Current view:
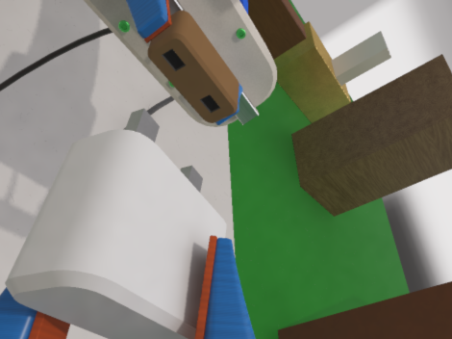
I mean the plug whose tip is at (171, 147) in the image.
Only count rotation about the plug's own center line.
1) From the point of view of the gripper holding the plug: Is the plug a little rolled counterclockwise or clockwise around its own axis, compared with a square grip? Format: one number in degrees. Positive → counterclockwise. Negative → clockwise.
+26

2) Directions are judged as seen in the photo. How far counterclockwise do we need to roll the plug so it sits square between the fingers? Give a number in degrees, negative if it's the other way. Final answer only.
-26

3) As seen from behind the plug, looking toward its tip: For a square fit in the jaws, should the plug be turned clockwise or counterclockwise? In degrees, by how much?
26° clockwise

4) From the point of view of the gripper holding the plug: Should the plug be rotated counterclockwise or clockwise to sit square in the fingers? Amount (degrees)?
26° clockwise
